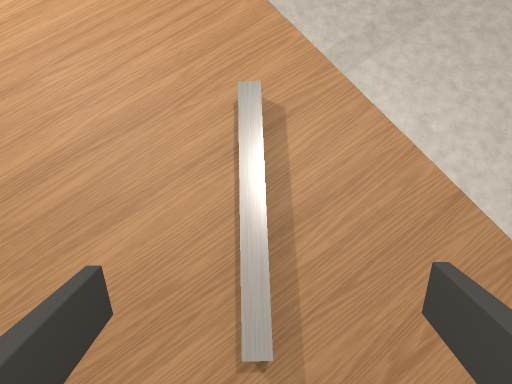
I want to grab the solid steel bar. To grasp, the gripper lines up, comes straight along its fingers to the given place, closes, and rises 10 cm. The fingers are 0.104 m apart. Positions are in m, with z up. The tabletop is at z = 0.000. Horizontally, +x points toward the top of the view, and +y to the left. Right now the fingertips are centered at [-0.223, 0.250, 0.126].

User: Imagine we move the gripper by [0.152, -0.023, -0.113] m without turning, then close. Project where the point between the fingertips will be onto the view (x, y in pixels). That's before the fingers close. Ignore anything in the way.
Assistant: [288, 102]

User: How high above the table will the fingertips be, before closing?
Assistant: 0.013 m

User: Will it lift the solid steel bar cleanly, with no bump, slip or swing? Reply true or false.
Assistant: false

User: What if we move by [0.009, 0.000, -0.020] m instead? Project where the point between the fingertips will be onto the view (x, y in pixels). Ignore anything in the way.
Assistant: [264, 264]

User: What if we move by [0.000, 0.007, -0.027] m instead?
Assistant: [247, 285]

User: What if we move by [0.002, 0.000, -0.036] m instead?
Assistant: [264, 280]

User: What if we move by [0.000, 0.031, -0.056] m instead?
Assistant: [205, 282]

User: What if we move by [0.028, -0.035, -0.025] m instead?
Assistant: [341, 218]

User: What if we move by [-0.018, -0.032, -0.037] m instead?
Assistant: [338, 328]

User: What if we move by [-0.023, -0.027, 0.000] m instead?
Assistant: [357, 373]

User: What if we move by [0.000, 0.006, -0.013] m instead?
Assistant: [249, 287]
